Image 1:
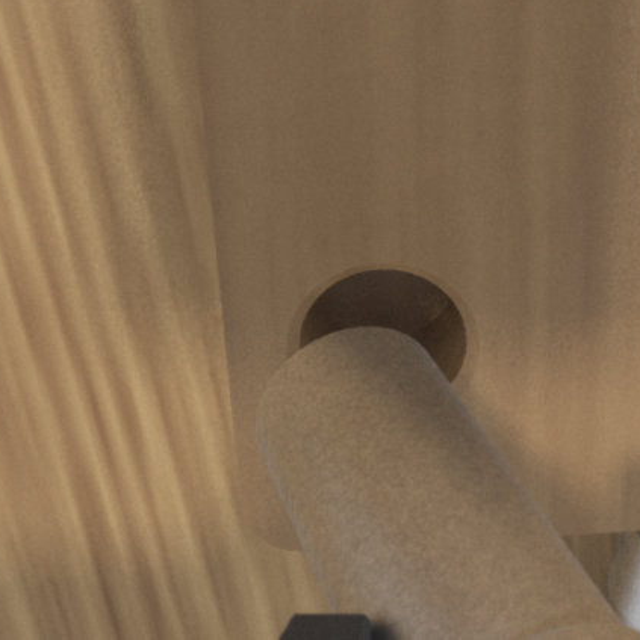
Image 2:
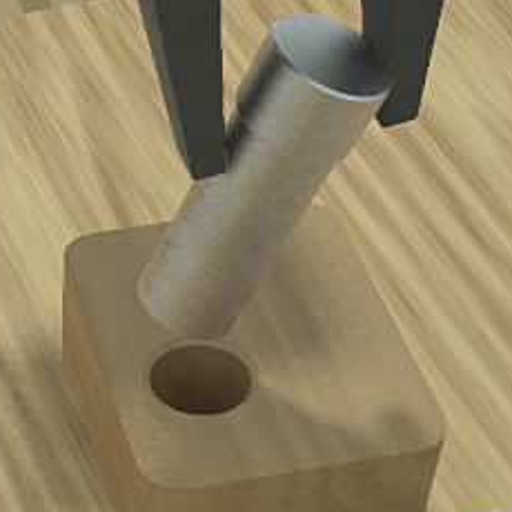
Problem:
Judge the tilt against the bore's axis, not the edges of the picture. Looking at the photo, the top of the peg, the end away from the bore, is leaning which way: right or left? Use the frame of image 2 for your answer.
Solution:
right
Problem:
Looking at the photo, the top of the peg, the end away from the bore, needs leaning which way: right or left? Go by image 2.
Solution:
left
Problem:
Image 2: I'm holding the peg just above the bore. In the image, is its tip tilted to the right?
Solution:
No
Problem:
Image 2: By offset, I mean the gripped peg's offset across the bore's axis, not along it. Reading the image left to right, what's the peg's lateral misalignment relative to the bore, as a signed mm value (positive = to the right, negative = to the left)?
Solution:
-4.3 mm
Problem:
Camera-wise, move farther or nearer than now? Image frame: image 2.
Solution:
Nearer
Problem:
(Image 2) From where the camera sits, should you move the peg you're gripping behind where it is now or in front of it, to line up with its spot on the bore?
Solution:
In front
